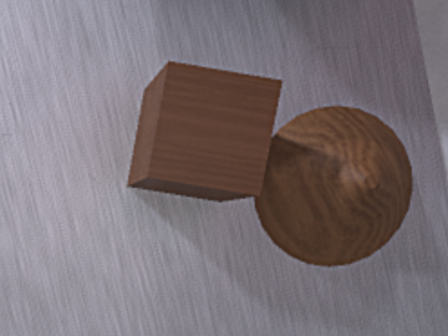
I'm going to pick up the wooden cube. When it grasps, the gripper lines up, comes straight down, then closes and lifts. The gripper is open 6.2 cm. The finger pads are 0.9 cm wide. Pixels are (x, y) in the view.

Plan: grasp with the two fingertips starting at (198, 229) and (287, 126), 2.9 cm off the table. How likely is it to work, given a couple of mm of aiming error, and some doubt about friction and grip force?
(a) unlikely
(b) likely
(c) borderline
a
